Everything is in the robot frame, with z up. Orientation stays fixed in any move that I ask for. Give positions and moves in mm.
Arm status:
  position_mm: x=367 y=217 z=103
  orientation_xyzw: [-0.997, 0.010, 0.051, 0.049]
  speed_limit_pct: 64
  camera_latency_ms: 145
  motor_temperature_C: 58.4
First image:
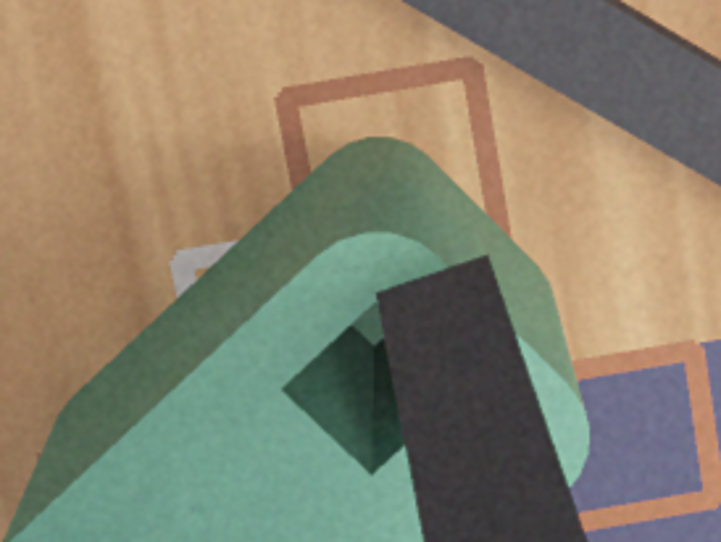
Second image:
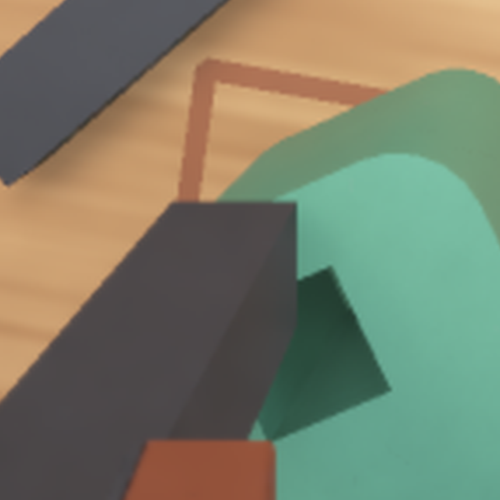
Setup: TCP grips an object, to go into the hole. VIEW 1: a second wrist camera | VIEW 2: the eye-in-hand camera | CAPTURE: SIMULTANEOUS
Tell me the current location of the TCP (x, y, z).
x=367 y=217 z=103
